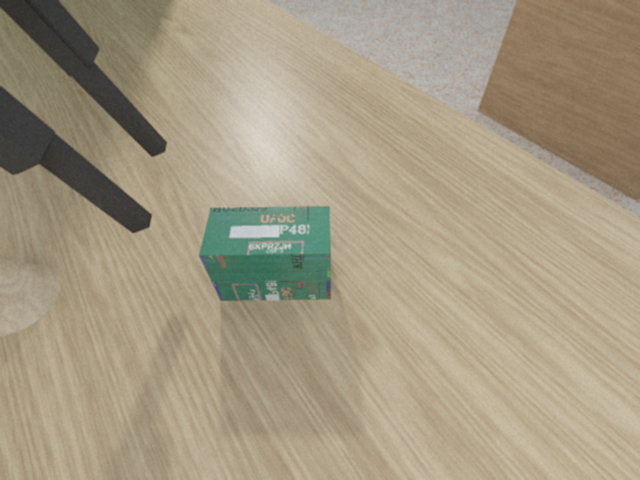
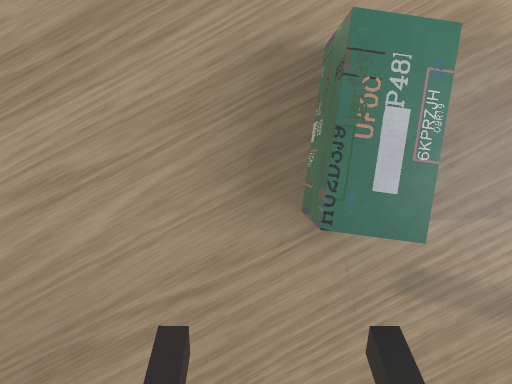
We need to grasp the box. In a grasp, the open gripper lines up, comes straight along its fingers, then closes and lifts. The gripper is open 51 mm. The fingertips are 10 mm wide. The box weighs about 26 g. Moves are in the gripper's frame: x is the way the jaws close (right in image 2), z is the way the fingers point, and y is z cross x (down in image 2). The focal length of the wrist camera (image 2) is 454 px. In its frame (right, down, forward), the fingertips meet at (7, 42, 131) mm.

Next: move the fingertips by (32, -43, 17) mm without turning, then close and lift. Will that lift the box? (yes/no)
no
